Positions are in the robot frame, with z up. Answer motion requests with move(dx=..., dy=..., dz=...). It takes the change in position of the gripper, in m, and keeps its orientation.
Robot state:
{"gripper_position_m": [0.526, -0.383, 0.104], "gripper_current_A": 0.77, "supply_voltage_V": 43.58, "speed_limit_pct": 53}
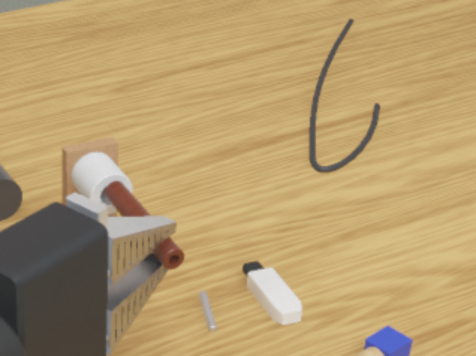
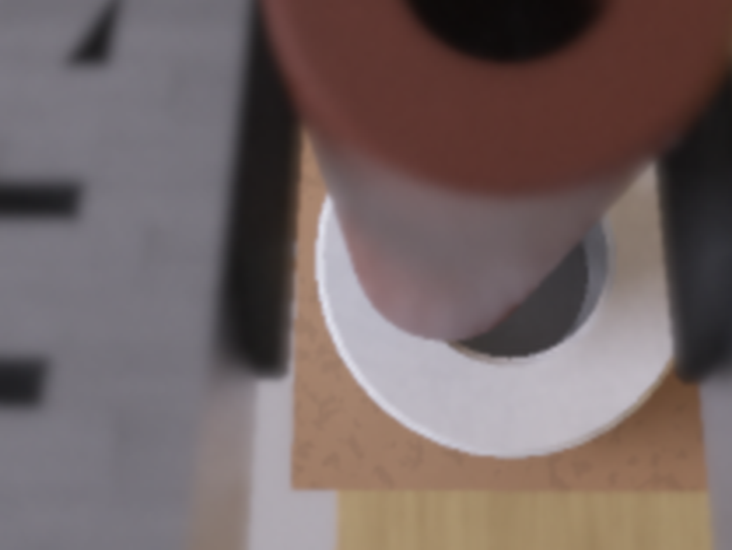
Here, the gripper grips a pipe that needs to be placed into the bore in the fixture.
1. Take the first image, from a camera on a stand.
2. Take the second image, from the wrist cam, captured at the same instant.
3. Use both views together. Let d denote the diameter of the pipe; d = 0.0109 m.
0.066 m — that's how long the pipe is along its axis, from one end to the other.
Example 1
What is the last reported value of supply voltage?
43.58 V
